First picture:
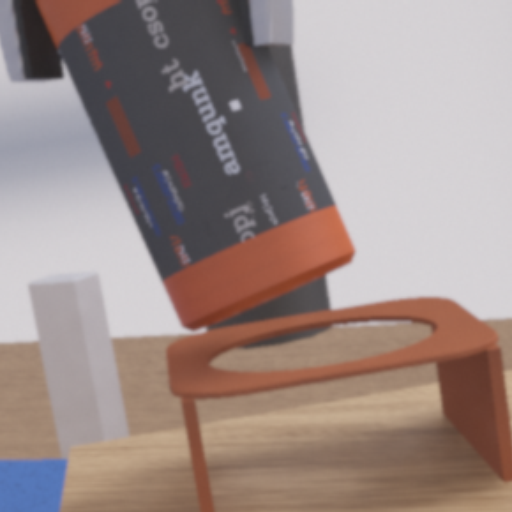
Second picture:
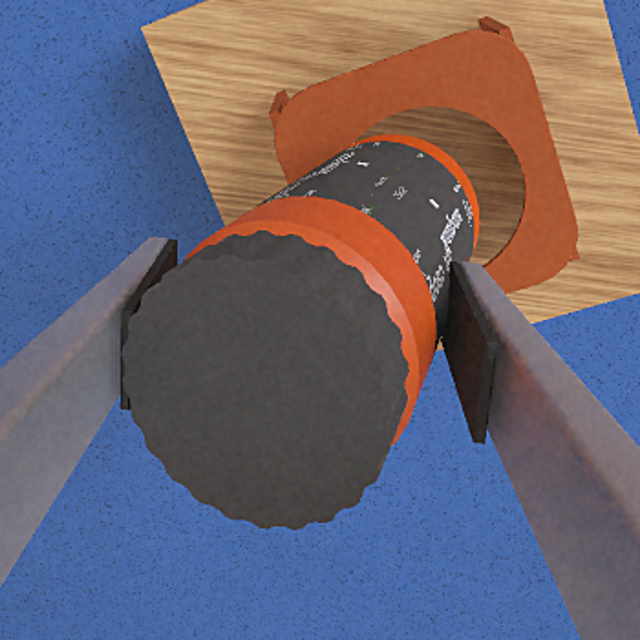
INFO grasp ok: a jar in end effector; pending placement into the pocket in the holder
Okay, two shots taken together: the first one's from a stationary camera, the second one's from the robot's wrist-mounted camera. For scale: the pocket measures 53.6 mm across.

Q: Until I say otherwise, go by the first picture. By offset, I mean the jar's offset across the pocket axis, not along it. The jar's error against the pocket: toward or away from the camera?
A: Away
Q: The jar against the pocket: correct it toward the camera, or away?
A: toward the camera
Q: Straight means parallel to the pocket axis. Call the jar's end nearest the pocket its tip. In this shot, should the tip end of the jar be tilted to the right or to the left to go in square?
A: It should be tilted to the left.
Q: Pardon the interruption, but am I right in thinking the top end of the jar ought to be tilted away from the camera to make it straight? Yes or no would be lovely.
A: No
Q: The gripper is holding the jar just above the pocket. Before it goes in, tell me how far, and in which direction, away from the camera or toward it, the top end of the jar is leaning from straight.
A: 10 degrees, away from the camera
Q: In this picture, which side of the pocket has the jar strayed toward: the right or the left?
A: It has strayed toward the left.
